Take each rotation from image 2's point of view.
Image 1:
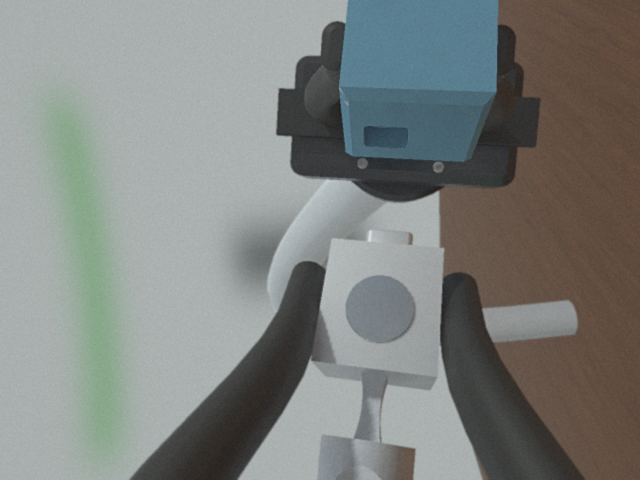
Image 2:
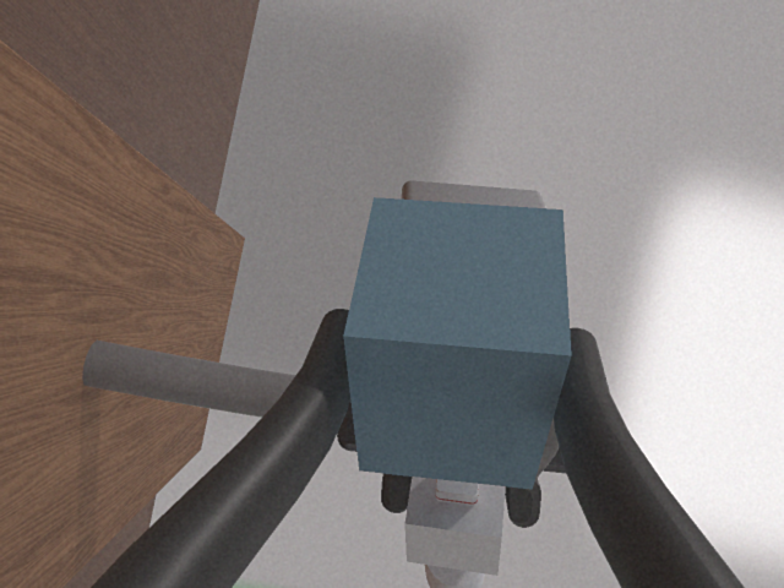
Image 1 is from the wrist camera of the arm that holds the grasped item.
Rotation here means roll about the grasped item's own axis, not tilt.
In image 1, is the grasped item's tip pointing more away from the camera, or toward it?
away
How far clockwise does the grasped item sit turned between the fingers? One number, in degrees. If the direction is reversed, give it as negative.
3
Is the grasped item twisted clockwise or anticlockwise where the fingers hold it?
clockwise
